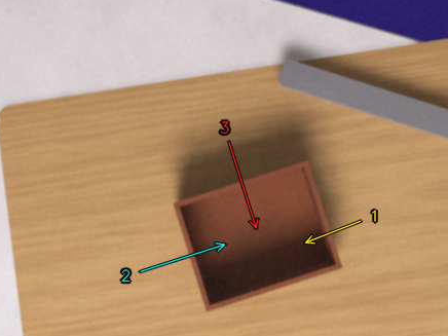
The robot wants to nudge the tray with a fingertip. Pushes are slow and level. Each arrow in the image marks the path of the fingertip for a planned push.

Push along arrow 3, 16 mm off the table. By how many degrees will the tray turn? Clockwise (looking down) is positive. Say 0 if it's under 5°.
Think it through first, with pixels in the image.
The push goes from [228, 141] to [256, 227].
In the image, it goes mostly down.
The center of mass is at [256, 233].
The push's line passes through the center of mass.
Pushing down, through the center of mass, slides it with almost no turn.
Answer: 0
